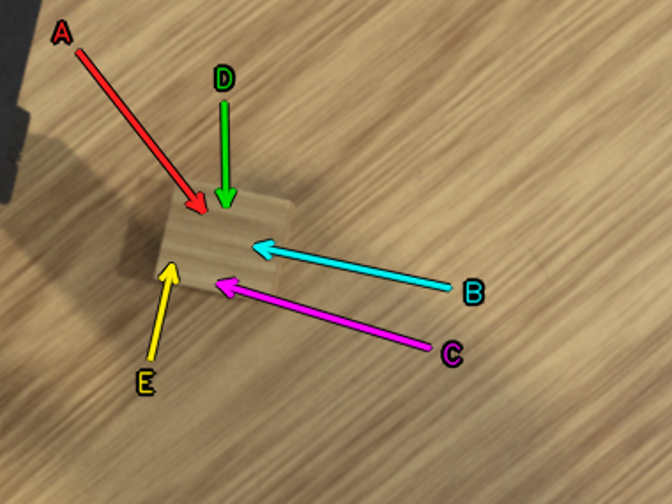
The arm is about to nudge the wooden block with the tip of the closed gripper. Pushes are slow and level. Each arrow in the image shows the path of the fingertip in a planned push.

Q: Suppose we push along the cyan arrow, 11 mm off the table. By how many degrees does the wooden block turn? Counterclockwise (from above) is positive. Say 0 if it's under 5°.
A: 0

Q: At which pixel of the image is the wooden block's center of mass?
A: (226, 241)

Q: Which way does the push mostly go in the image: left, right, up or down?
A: left

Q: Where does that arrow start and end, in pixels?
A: From (448, 287) to (256, 246)
